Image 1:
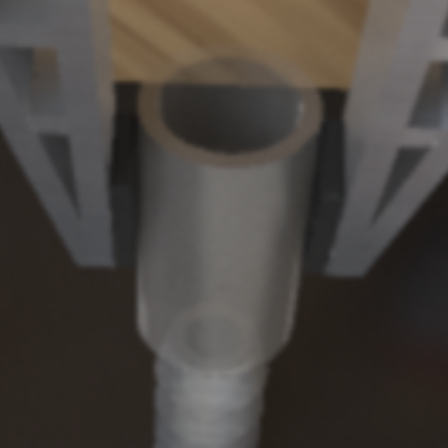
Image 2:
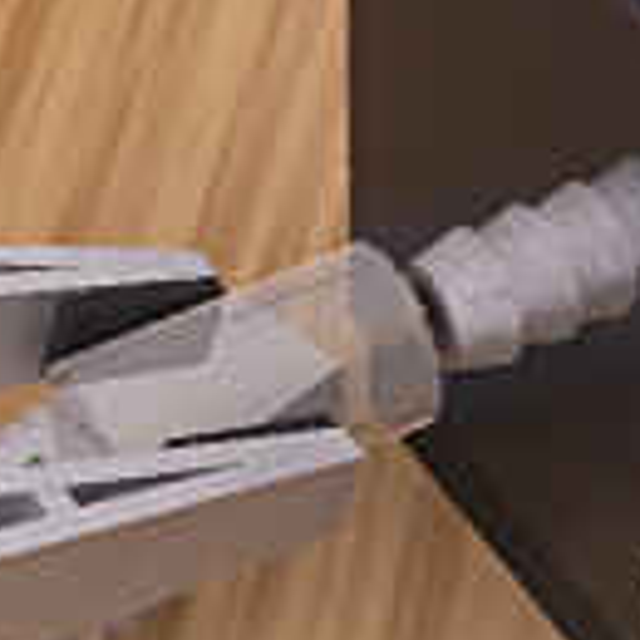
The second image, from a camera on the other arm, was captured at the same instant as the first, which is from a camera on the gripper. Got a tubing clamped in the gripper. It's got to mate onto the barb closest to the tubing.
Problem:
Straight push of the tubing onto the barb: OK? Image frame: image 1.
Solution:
Yes. It's lined up and straight, so guide it straight on.
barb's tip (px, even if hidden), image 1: (213, 337)
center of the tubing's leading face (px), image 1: (214, 316)
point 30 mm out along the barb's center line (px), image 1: (228, 117)
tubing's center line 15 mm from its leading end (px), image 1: (222, 212)
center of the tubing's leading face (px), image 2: (393, 332)
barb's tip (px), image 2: (429, 318)
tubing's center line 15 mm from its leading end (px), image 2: (232, 399)
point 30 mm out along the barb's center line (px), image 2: (103, 453)
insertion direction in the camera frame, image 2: [0.87, -0.36, 0.35]
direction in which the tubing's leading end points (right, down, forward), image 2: [0.87, -0.36, 0.35]
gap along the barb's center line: 3 mm
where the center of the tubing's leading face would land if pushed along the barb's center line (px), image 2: (429, 318)
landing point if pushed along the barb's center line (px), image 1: (213, 337)
